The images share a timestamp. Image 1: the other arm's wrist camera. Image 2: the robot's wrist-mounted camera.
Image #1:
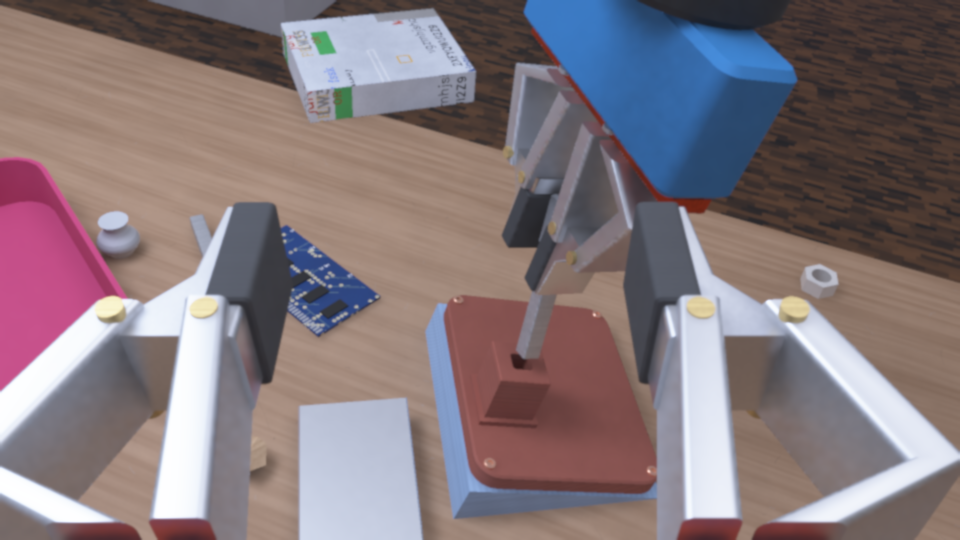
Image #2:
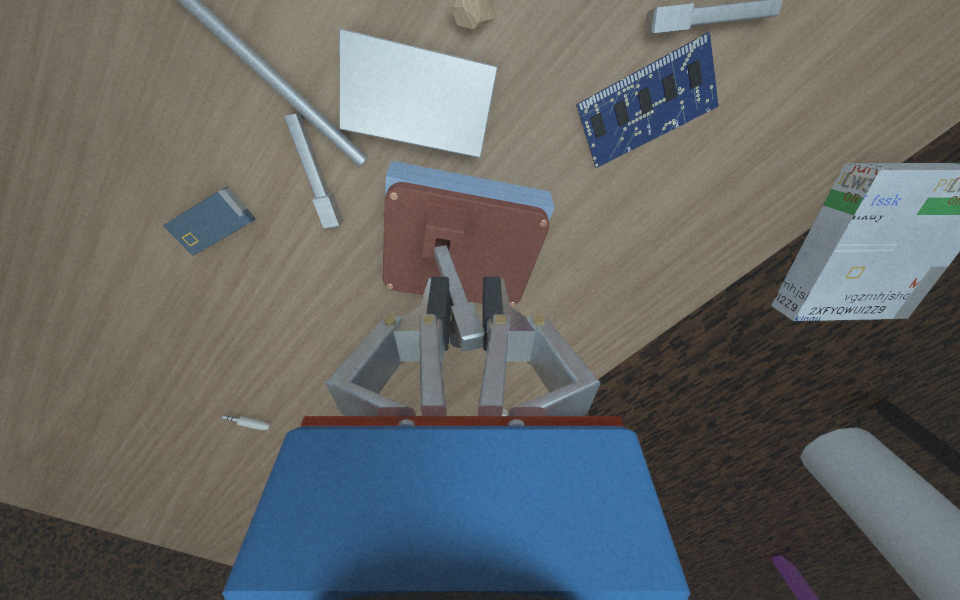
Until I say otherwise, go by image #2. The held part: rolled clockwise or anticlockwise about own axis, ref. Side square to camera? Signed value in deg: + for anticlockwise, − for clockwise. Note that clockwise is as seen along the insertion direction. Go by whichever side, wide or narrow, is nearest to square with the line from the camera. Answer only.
-12
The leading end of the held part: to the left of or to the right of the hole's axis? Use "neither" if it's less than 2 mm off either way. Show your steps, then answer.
Tip at (440, 251), hole at (442, 245)
Gap along the axis ≈ 5.4 mm
Pushed straight in, it lands at (441, 245)
Its miss has a component of 0.9 px to the left
Scale that way ≈ 1.81 px/mm
Offset = 0.9 / 1.81 = 0.5 mm
=> neither
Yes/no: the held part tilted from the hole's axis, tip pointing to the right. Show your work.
Tip at (440, 251)
50 mm back along its center line: (464, 318)
If it were straight, that would be at (432, 318)
The difference has a component of 31.8 px to the right
At about 2.23 px/mm, that's 31.8 / 2.23 = 14.3 mm
Its back end leans asin(14.3 / 50) = 17° that way, so its tip points to the left
=> no
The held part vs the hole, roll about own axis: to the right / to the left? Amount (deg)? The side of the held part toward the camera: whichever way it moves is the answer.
left, 11°
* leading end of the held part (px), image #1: (527, 353)
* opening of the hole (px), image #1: (521, 361)
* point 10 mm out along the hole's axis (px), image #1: (529, 344)
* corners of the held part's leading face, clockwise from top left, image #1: (515, 349), (531, 348), (539, 358), (523, 358)
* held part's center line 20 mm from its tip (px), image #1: (540, 308)
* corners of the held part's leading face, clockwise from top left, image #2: (433, 247), (446, 245), (447, 255), (434, 258)
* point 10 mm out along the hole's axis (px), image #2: (441, 256)
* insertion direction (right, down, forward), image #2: [0.00, -0.70, 0.72]
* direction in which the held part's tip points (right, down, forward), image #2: [-0.28, -0.70, 0.66]
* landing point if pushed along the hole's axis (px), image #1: (523, 362)
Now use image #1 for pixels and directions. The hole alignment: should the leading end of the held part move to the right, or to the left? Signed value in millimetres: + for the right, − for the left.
-0.8
